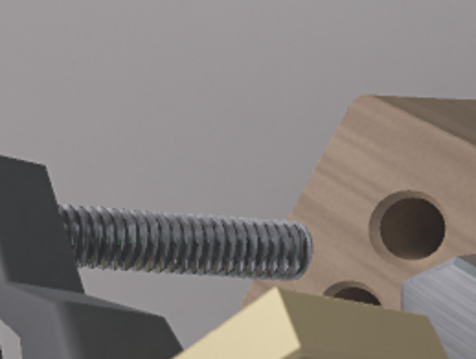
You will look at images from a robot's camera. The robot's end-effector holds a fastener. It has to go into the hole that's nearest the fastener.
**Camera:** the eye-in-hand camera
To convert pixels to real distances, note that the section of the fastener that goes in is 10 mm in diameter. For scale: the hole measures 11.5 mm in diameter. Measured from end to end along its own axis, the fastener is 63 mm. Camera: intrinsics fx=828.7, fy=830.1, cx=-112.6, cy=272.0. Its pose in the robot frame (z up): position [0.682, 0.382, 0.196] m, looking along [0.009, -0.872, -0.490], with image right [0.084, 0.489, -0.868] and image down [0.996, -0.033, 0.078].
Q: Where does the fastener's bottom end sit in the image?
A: (294,251)

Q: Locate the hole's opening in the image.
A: (407,229)

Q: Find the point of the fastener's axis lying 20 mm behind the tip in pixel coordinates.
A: (181,243)

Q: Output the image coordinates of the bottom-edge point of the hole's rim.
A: (410,260)

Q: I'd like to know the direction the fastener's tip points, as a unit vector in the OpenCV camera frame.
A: [0.98, 0.06, 0.17]

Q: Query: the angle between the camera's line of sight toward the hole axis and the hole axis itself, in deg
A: 28.5 deg

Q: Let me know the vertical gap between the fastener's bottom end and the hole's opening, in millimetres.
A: 31.9 mm

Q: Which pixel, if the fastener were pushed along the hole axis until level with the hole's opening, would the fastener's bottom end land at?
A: (404,239)

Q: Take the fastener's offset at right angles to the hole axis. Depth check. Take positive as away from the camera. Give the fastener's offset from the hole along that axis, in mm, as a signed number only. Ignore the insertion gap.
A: +0.7

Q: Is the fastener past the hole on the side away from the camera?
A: Yes

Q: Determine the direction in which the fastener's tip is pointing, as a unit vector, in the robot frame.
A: [0.14, 0.33, -0.93]

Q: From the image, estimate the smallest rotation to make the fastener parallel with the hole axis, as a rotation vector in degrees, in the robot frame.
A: [-20, 8, 0]

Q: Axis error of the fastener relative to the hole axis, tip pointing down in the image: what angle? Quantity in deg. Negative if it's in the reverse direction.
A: 8.6

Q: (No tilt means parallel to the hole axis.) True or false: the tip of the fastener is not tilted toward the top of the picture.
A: True

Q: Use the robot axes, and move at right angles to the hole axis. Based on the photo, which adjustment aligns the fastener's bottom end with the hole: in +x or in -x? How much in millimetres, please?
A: -x, 1.9 mm

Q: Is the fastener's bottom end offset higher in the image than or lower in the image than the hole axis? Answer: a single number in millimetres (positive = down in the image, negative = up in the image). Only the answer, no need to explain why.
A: 1.9

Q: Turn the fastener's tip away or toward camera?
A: away
